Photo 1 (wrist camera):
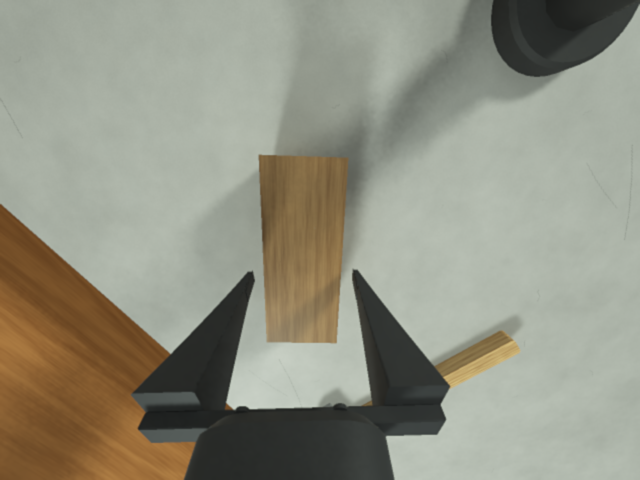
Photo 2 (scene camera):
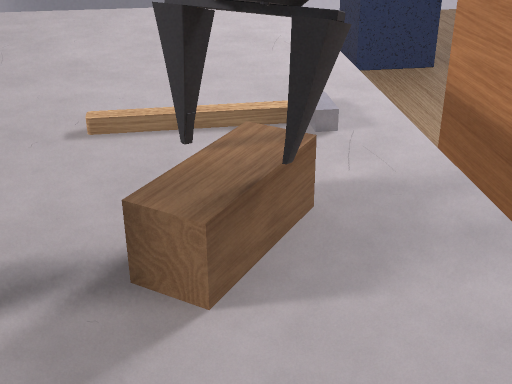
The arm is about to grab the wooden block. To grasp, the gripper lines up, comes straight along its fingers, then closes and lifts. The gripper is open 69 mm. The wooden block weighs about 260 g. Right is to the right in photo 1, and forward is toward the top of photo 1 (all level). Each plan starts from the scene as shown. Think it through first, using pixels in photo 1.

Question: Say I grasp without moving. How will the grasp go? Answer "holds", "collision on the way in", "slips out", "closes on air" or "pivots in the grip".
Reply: Open fingertips: (254, 275) and (352, 273)
Their height above the table: 60 mm
Way in: clear.
Between the pads: nothing. They close 3 mm short of it.
Answer: closes on air

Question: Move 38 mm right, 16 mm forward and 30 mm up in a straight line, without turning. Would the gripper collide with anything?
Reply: Path of the gripper's tip: (303, 274) to (367, 272)
Height above the table: 60 mm to 90 mm
Nothing is in the way.
Answer: No.

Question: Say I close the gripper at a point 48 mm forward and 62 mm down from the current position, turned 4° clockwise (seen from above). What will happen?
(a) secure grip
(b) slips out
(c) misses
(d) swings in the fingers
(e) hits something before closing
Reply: Open fingertips: (266, 191) and (344, 196)
Their height above the table: -2 mm
Way in: a finger hits the table at (344, 202).
Answer: e

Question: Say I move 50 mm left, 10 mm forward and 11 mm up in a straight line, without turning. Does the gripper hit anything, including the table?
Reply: Path of the gripper's tip: (303, 274) to (224, 268)
Height above the table: 60 mm to 71 mm
Nothing is in the way.
Answer: No.

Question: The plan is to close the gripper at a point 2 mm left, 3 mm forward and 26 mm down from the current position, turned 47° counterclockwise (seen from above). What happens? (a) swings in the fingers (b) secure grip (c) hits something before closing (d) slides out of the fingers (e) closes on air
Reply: Open fingertips: (274, 285) and (330, 225)
Their height above the table: 34 mm
Way in: a finger hits the wooden block at (281, 308).
Answer: c

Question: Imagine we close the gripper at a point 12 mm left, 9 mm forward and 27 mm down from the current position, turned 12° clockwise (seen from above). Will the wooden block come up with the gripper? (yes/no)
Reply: Open fingertips: (246, 242) and (332, 257)
Their height above the table: 33 mm
Way in: a finger hits the wooden block at (331, 281).
Answer: no
